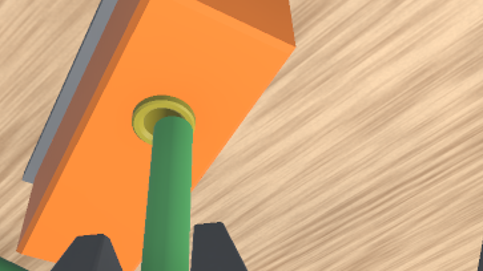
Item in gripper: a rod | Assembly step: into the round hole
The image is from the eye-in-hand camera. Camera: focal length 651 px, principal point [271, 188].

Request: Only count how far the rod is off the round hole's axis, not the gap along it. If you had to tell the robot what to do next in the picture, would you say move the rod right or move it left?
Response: I'd say move it left.
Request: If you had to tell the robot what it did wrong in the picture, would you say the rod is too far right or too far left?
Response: I'd say it's too far right.
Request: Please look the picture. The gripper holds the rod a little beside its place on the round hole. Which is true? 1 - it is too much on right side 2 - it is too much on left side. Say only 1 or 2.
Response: 1
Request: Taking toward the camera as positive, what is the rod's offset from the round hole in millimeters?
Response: 2 mm
